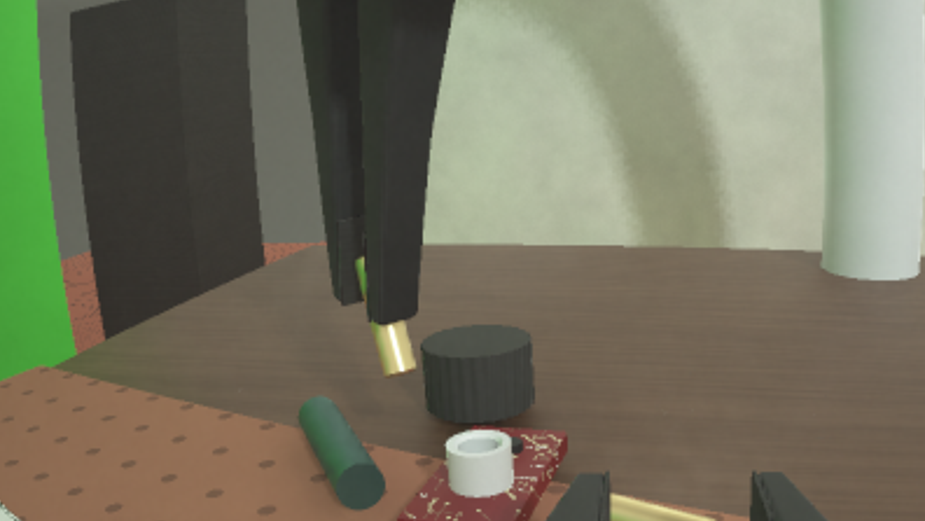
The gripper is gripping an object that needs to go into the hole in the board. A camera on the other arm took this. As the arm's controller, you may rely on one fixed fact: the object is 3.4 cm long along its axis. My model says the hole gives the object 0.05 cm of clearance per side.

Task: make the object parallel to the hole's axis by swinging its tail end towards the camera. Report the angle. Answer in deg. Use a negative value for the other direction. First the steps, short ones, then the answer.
If it were straight, the object would be seen about 71° from end-on
It's seen about 92° from end-on
Its tail end leans 92 - 71 = 21° further from the camera, so its tip points nearer to the camera
Answer: 21
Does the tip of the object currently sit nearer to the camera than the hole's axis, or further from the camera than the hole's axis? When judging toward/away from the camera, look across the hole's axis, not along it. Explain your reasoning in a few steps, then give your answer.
Tip at (401, 374), hole at (478, 442)
Gap along the axis ≈ 9.3 mm
Pushed straight in, it lands at (404, 406)
Its miss has a component of 43.5 px further from the camera
Scale that way ≈ 1.44 px/mm
Offset = 43.5 / 1.44 = 30.2 mm
Answer: further
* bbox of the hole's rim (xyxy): [457, 434, 499, 451]
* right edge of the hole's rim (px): (499, 440)
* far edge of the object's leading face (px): (402, 374)
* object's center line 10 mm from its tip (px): (391, 339)
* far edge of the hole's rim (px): (476, 434)
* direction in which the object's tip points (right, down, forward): [0.27, 0.96, 0.03]
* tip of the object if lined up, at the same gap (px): (475, 408)
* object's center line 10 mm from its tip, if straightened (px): (397, 339)
